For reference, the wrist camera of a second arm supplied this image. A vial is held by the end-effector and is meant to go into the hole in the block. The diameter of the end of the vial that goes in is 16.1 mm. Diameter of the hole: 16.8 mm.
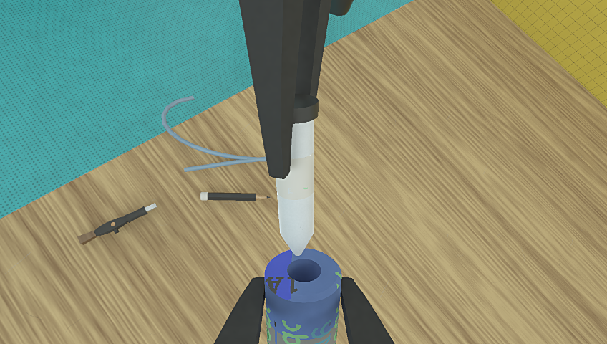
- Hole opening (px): (304, 269)
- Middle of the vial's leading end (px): (297, 252)
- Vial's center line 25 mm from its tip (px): (296, 212)
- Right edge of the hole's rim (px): (321, 270)
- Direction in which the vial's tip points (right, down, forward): [0.02, 0.87, 0.50]
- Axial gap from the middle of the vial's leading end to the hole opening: 7.2 mm
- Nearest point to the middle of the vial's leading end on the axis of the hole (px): (304, 258)
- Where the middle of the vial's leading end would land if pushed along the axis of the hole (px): (297, 264)

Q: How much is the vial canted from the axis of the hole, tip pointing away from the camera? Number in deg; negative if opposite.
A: 8

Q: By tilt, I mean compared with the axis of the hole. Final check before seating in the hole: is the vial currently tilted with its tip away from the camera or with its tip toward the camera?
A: It is tilted with its tip 8° away from the camera.

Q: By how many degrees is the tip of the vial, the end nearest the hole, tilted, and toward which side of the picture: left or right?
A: 2° to the right

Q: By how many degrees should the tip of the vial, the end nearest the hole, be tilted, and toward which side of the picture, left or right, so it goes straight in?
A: 2° to the left

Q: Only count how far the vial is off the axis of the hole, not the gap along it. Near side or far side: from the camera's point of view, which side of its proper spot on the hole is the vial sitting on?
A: Far side

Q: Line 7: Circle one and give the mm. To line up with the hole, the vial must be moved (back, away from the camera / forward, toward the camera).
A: Forward, toward the camera, 3.9 mm
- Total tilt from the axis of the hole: 8°
